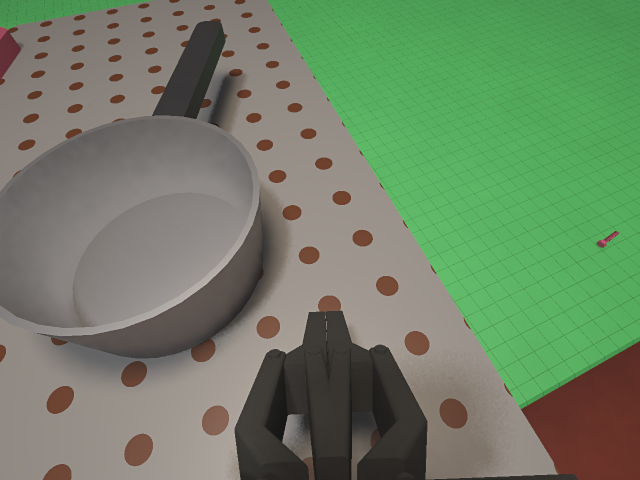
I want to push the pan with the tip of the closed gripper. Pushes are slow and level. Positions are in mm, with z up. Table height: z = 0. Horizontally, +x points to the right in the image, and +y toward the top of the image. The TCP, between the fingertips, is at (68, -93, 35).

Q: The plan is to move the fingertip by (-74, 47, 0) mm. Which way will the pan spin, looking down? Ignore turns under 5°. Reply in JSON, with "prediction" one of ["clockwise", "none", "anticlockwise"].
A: {"prediction": "none"}

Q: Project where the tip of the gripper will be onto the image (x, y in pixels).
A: (197, 253)

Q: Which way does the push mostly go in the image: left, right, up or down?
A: left

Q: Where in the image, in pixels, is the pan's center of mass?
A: (158, 232)

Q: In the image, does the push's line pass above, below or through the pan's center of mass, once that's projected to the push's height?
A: Through it

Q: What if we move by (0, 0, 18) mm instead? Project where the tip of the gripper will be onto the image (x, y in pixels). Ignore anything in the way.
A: (325, 318)
